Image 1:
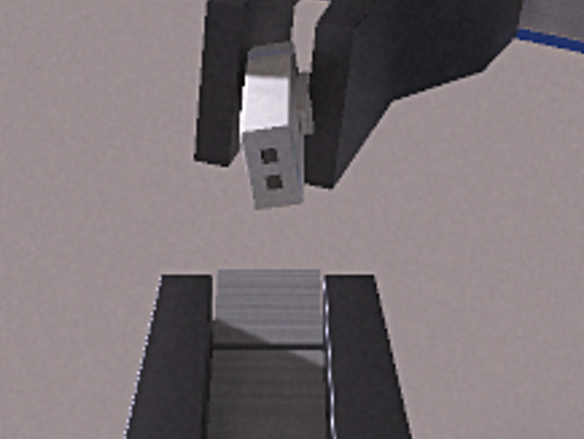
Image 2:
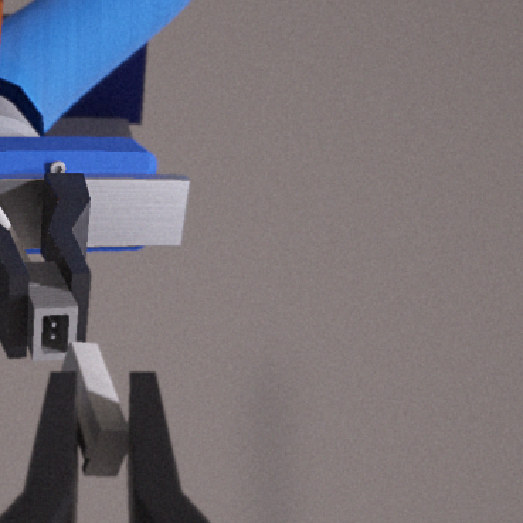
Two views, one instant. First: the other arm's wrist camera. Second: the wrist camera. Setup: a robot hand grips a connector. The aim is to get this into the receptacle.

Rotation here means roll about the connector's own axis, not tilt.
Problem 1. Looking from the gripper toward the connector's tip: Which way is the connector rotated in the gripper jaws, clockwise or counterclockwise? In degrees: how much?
16 deg clockwise
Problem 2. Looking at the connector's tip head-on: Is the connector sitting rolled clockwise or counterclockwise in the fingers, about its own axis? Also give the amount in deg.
16 deg counterclockwise
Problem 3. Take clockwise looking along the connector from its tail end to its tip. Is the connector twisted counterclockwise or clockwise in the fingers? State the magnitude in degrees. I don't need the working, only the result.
16 deg clockwise
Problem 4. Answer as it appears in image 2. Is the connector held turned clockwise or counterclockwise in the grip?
clockwise
